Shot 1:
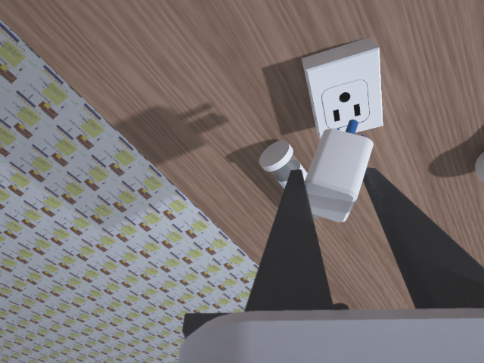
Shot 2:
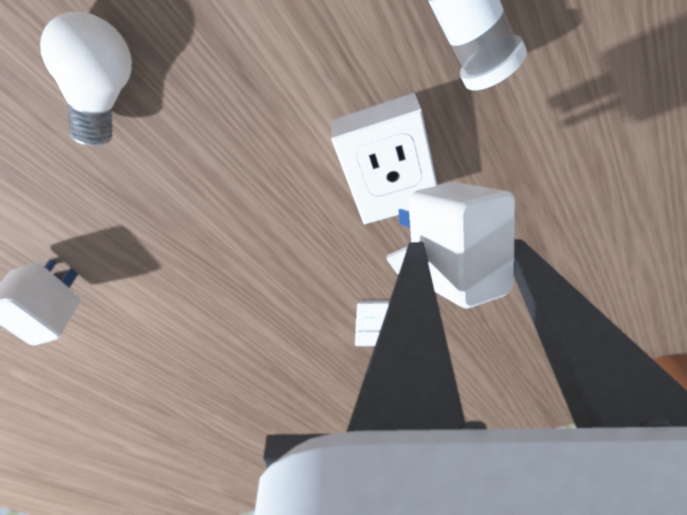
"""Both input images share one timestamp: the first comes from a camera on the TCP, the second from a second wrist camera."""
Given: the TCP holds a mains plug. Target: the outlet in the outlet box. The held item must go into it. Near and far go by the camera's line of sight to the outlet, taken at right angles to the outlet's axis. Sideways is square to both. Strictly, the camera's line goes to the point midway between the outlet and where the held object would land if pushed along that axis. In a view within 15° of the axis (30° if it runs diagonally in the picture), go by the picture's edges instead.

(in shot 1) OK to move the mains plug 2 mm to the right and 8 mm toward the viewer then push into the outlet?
No. That move goes the wrong way. Tilt the mains plug's rear end 31.7° to the right and 9.3° toward the viewer, pivoting on its leading end. Twist it 16.3° anticlockwise, as seen from its rear end. Move the mains plug 2 mm to the right and 8 mm away from the viewer. Then slide it straight in.
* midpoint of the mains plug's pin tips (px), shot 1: (351, 128)
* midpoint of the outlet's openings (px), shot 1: (345, 105)
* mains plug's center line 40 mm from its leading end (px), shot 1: (329, 194)
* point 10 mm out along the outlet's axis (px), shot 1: (349, 113)
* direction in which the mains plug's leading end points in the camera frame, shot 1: [0.40, -0.84, 0.37]
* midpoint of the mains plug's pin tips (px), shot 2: (413, 224)
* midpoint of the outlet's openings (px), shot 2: (389, 166)
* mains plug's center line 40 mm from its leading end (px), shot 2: (478, 248)
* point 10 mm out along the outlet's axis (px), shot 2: (392, 177)
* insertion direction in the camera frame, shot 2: [-0.02, -0.67, 0.74]
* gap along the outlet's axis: 38 mm
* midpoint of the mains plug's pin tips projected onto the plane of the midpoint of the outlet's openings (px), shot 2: (402, 177)
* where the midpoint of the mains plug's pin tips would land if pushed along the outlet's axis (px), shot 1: (337, 96)
